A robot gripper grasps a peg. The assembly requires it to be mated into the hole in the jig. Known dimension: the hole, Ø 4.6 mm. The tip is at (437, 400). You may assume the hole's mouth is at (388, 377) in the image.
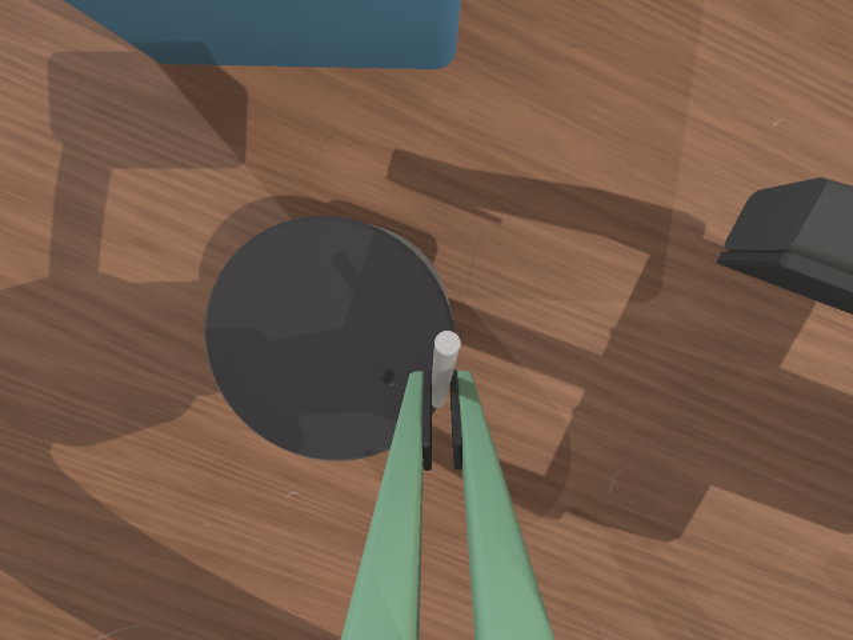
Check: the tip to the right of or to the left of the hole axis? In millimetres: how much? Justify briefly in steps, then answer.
Tip at (437, 400), hole at (388, 377)
Gap along the axis ≈ 6.4 mm
Pushed straight in, it lands at (437, 392)
Its miss has a component of 50.9 px to the right
Scale that way ≈ 3.24 px/mm
Offset = 50.9 / 3.24 = 15.7 mm
Final answer: 15.7 mm right

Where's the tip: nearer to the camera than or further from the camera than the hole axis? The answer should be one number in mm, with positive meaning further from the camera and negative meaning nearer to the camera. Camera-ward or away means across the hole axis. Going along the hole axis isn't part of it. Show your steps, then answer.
Tip at (437, 400), hole at (388, 377)
Gap along the axis ≈ 6.4 mm
Pushed straight in, it lands at (437, 392)
Its miss has a component of 6.2 px further from the camera
Scale that way ≈ 3.07 px/mm
Offset = 6.2 / 3.07 = 2.0 mm
Final answer: 2.0

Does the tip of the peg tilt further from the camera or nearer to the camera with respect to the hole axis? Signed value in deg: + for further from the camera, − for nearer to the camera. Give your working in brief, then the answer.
Tip at (437, 400)
50 mm back along its center line: (447, 344)
If it were straight, that would be at (437, 524)
The difference has a component of 154.4 px nearer to the camera
At about 5.58 px/mm, that's 154.4 / 5.58 = 27.7 mm
Its rear end leans asin(27.7 / 50) = 34° that way, so its tip points further from the camera
Final answer: 34

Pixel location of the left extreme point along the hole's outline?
(381, 376)

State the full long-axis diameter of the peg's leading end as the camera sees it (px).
15

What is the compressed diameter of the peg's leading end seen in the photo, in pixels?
15

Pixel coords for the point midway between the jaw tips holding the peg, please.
(440, 381)

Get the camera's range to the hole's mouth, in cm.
11.8 cm

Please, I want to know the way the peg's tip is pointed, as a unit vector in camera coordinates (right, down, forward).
[-0.01, 0.39, 0.92]

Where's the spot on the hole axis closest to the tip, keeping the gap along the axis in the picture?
(385, 384)
